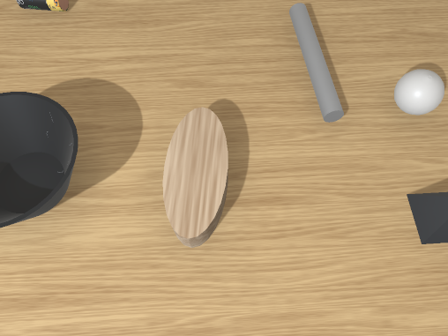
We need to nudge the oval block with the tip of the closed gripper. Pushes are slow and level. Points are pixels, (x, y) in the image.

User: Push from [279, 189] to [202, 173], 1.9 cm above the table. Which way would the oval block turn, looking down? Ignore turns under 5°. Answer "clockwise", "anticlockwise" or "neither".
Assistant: neither
